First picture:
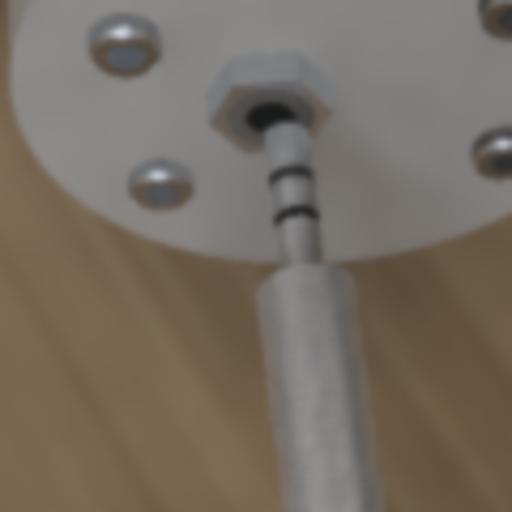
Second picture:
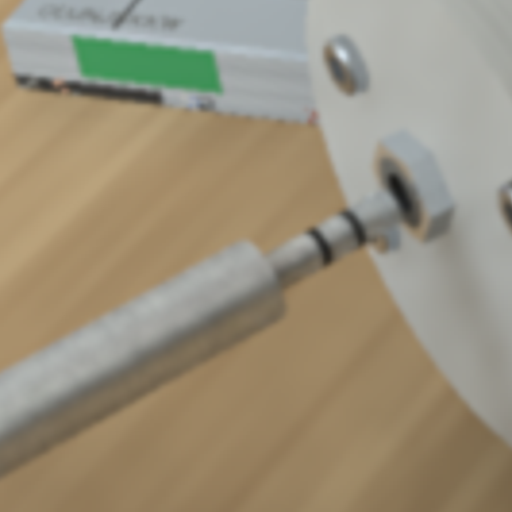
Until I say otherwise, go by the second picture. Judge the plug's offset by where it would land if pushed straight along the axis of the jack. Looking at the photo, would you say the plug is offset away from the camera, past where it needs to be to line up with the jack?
No
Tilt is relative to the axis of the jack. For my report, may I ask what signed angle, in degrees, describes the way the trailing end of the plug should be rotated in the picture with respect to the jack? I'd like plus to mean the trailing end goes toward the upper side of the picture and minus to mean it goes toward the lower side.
+2°
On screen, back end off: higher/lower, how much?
Lower, 2°
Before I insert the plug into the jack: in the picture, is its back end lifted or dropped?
Dropped
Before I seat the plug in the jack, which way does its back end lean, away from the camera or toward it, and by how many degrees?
Toward the camera, by 2 degrees.
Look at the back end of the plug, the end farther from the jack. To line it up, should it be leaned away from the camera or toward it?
Away
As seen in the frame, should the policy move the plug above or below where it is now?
Above
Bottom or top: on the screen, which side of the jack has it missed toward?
bottom
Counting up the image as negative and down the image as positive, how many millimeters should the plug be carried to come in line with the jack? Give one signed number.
-1 mm
